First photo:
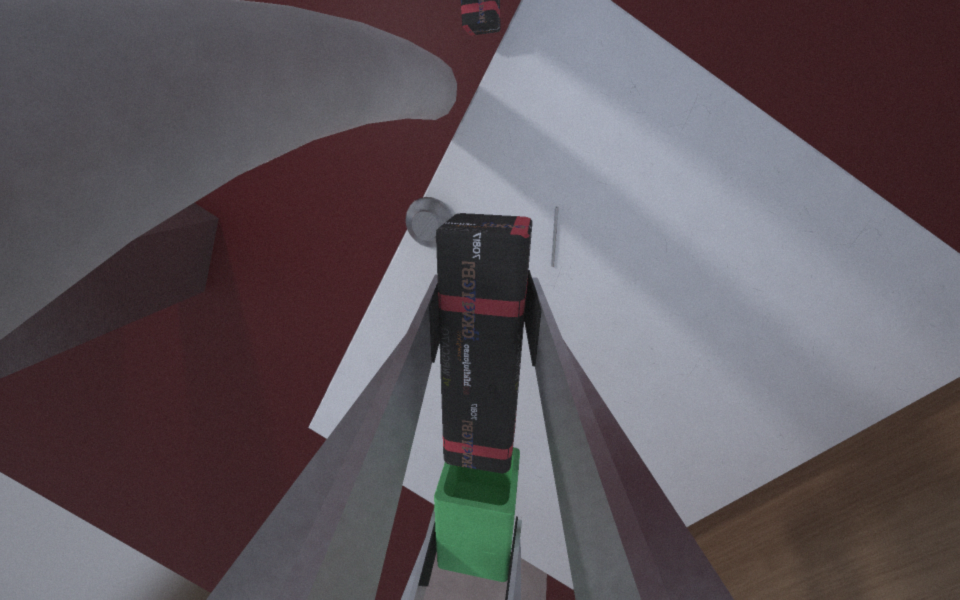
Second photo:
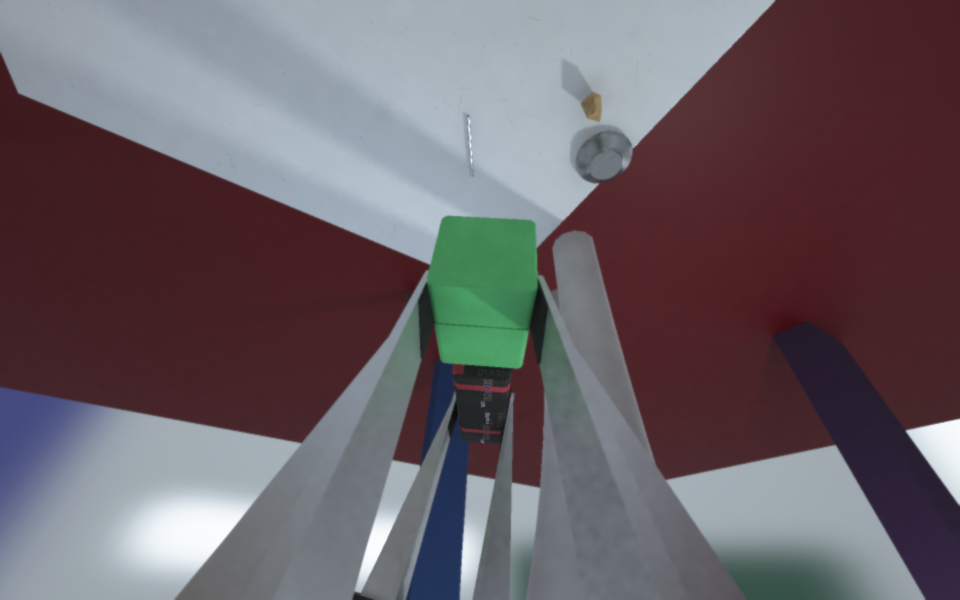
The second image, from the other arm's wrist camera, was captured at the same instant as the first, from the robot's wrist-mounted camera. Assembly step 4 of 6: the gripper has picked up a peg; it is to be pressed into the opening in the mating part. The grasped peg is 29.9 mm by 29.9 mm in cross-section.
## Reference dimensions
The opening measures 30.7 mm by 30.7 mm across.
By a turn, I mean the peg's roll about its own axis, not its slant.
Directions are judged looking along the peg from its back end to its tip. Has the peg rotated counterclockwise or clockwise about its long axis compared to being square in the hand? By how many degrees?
8° clockwise
